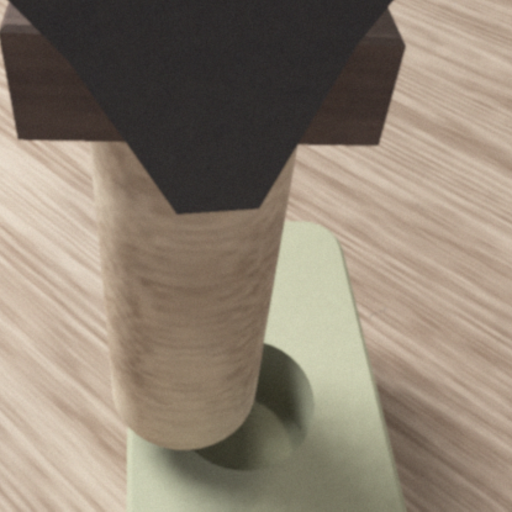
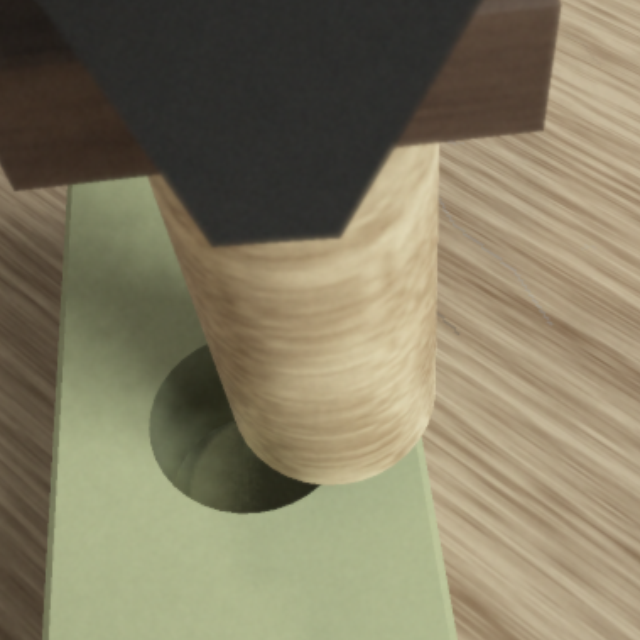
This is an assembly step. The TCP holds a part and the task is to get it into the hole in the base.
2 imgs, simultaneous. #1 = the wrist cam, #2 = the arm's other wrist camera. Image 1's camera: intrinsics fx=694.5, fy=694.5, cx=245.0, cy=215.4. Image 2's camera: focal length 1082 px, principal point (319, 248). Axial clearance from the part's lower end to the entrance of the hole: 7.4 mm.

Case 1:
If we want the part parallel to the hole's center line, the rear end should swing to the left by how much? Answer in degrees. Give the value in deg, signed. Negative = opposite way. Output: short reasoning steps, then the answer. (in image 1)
Leading end at (184, 383)
30 mm back along its center line: (189, 273)
If it were straight, that would be at (175, 286)
The difference has a component of 13.7 px to the right
At about 6.75 px/mm, that's 13.7 / 6.75 = 2.0 mm
Its rear end leans asin(2.0 / 30) = 4° that way, so its leading end points to the left
So: 4
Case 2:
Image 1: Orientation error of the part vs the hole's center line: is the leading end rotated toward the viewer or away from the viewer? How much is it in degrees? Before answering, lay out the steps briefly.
If it were straight, the part would be seen about 28° from end-on
It's seen about 32° from end-on
Its rear end leans 32 - 28 = 4° away from the viewer, so its leading end points toward the viewer
So: 4° toward
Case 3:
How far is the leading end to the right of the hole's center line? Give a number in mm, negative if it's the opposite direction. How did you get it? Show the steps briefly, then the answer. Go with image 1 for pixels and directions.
Leading end at (184, 383), hole at (244, 400)
Gap along the axis ≈ 7.4 mm
Pushed straight in, it lands at (186, 401)
Its miss has a component of 57.6 px to the left
Scale that way ≈ 5.32 px/mm
Offset = 57.6 / 5.32 = 10.8 mm
So: -10.8
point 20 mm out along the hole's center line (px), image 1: (246, 346)
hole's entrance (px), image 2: (250, 418)
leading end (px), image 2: (332, 386)
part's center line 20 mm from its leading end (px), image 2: (319, 307)
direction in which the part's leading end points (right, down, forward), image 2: [0.08, 0.54, 0.84]
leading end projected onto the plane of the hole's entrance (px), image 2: (333, 415)
